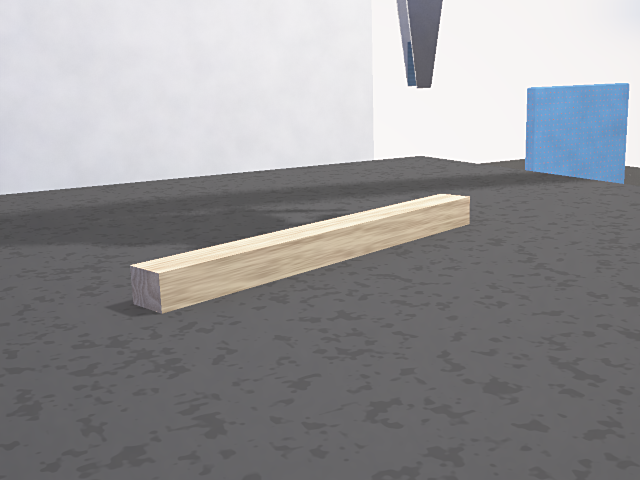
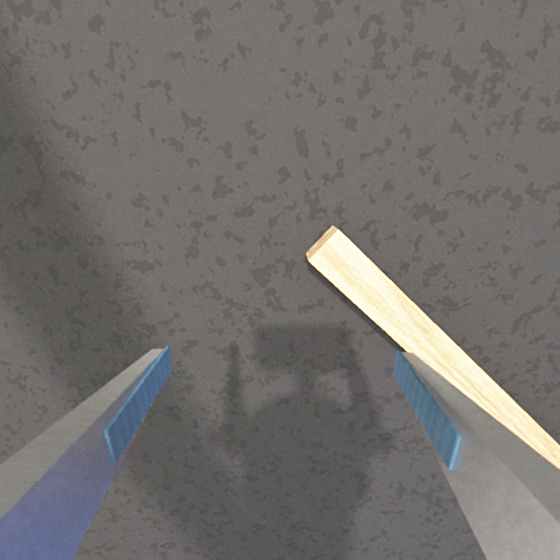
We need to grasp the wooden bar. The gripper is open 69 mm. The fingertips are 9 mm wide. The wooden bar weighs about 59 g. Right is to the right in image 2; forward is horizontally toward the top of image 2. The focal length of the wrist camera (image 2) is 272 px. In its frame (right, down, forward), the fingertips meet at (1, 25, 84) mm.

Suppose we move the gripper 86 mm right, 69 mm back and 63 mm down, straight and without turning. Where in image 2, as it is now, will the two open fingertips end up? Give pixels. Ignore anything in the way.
(367, 395) and (482, 397)

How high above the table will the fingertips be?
25 mm

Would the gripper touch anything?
No
